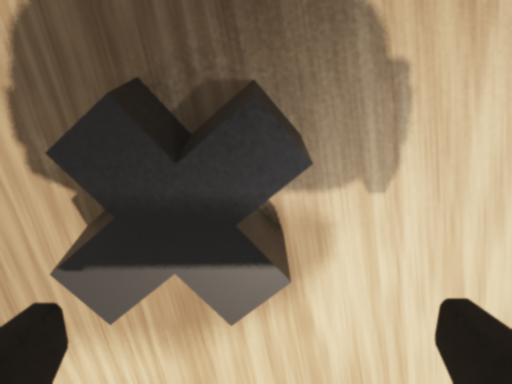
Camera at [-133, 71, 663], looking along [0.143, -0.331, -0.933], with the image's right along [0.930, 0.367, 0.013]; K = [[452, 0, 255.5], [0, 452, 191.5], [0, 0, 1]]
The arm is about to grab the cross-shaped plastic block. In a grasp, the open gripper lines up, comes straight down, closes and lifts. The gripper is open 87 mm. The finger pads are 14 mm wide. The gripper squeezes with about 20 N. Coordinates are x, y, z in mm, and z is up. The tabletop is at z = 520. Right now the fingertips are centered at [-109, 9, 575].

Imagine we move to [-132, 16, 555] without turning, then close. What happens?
The fingers miss it, and close on air.

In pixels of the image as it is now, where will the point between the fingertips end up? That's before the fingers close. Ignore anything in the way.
[179, 229]

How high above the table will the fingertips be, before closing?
35 mm
